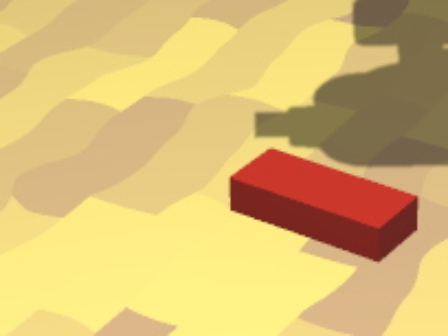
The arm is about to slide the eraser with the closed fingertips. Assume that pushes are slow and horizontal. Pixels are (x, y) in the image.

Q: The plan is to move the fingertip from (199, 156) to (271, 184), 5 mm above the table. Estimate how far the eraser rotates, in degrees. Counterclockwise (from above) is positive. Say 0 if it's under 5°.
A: 0
